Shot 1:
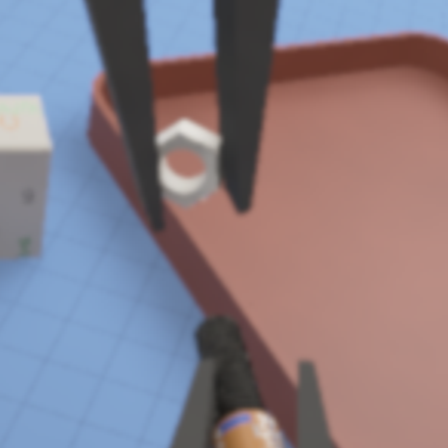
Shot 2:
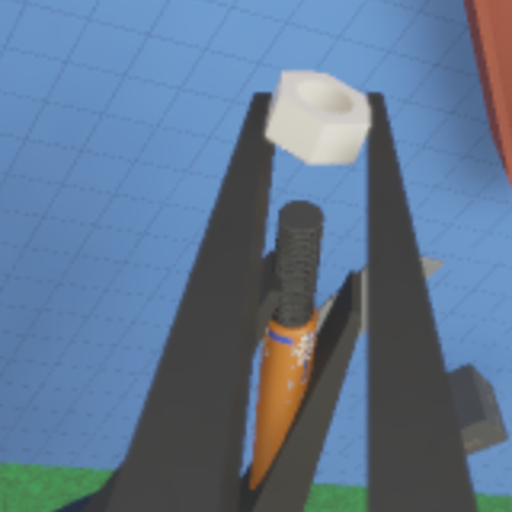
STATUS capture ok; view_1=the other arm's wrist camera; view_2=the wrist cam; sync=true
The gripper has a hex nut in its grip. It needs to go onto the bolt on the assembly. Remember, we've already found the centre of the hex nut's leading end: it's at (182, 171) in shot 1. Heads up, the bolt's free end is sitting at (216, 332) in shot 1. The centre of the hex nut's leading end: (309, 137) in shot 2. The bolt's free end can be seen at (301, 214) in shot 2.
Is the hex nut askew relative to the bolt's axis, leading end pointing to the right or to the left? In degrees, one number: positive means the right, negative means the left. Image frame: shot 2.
-14

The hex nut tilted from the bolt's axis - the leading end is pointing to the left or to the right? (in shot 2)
Left

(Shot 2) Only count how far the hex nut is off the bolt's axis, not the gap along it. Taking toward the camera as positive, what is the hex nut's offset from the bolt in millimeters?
14.5 mm

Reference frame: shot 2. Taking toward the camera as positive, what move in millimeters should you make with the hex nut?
-14.5 mm

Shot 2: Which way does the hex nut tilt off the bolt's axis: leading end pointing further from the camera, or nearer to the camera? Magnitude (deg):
10 degrees nearer
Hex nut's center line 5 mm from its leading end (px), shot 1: (185, 161)
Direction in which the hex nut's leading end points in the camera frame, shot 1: [-0.03, 0.43, -0.90]
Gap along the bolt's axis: 28.5 mm
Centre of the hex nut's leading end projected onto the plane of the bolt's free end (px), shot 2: (294, 281)
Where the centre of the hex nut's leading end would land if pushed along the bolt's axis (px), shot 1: (209, 260)

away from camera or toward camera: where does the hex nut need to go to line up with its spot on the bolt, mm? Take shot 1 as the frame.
away from camera, 14.4 mm

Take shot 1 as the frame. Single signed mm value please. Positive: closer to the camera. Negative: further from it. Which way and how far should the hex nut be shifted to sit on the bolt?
-14.4
